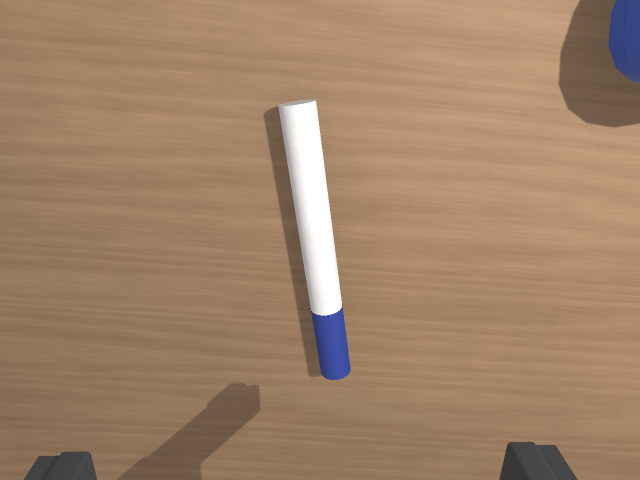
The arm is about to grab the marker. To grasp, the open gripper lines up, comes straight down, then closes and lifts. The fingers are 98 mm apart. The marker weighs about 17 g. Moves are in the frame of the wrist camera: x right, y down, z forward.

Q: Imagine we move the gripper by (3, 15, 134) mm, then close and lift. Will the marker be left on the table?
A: No.
